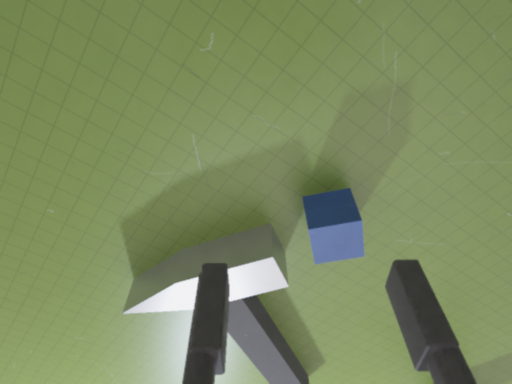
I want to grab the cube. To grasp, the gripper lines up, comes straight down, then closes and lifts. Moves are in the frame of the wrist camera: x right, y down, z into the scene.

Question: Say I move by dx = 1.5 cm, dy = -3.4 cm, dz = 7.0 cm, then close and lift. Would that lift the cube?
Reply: No.

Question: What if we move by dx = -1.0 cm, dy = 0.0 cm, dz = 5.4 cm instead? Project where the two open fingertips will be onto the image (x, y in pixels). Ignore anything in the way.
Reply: [217, 250] and [328, 248]

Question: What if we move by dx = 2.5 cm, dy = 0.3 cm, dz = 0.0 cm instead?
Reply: [300, 283] and [459, 280]
